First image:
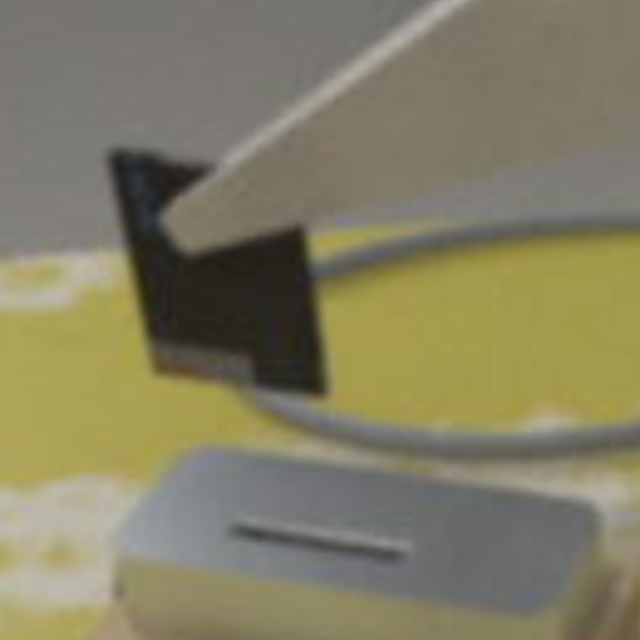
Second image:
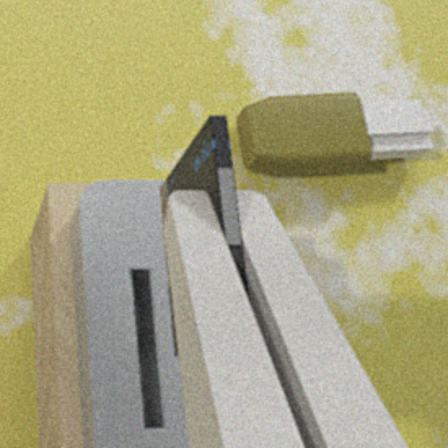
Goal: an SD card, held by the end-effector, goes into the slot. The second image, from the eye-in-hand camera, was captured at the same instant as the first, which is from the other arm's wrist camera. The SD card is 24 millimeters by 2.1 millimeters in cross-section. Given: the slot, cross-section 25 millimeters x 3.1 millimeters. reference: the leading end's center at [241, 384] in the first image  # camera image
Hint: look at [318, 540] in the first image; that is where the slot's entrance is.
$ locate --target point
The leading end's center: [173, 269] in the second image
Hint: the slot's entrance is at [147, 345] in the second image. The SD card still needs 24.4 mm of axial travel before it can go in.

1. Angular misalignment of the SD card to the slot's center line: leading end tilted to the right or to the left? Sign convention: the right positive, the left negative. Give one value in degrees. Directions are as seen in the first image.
0
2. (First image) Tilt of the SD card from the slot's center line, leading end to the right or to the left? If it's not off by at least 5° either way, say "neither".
neither
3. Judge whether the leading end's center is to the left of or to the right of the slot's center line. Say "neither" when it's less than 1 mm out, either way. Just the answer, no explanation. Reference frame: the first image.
left
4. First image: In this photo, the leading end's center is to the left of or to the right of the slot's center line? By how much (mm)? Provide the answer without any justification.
left, 6 mm
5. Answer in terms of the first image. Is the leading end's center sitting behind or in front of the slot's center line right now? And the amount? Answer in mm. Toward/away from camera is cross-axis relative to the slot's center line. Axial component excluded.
behind, 4 mm
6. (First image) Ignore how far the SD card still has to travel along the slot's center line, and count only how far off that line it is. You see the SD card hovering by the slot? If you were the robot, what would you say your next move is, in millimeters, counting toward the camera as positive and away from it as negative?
+4 mm
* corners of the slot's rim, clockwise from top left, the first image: [237, 521], [408, 546], [400, 560], [228, 534]
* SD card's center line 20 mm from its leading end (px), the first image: [217, 249]
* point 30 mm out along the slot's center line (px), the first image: [288, 355]
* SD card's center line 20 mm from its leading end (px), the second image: [206, 237]
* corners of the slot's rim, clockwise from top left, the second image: [131, 268], [149, 268], [164, 428], [144, 428]
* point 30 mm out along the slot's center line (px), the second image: [187, 315]
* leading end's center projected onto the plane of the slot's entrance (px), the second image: [143, 300]
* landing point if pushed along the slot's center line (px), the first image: [268, 532]
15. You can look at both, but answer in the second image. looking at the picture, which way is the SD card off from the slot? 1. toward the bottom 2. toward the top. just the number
2
